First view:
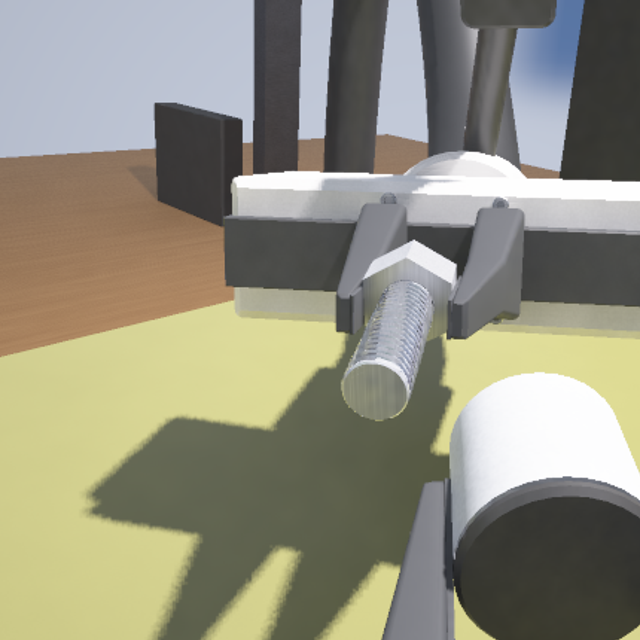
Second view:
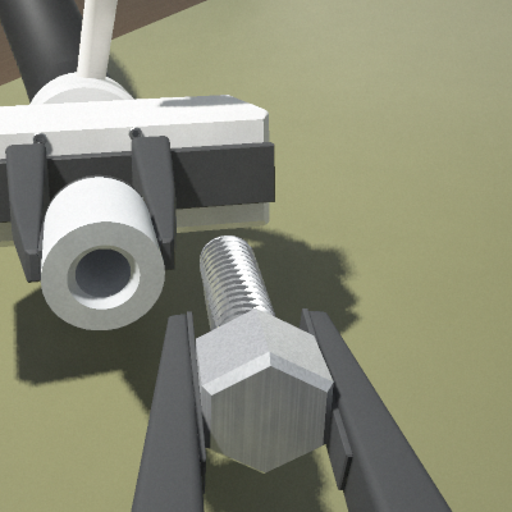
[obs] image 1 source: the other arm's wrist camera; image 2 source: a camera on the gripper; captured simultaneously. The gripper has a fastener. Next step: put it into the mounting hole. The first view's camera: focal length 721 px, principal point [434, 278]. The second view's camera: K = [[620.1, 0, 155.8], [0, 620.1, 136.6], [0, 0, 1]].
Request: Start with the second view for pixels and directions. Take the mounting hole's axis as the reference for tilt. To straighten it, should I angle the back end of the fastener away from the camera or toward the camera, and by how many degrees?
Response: Away from the camera, 2 degrees
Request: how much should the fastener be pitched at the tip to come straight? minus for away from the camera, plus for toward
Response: +2°
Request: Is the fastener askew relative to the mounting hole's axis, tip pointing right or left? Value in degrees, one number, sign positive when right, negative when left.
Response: 7
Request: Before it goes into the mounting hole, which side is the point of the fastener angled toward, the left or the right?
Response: It's angled toward the right.
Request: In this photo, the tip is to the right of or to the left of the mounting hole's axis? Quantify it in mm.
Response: Right, 26.8 mm
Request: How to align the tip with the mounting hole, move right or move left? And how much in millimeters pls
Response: Left, 26.8 mm
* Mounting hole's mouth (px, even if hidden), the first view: [534, 447]
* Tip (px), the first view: [374, 392]
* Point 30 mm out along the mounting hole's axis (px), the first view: [515, 358]
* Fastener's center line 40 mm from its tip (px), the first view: [411, 294]
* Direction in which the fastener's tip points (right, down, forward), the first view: [-0.12, 0.39, -0.91]
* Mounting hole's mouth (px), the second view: [103, 277]
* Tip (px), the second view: [226, 259]
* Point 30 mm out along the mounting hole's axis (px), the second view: [113, 367]
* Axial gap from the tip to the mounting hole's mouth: 7.0 mm
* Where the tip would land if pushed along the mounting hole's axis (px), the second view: [218, 243]
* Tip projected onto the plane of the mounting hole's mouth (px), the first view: [371, 415]
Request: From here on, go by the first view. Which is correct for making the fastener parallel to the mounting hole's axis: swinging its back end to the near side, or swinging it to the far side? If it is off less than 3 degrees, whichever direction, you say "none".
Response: none
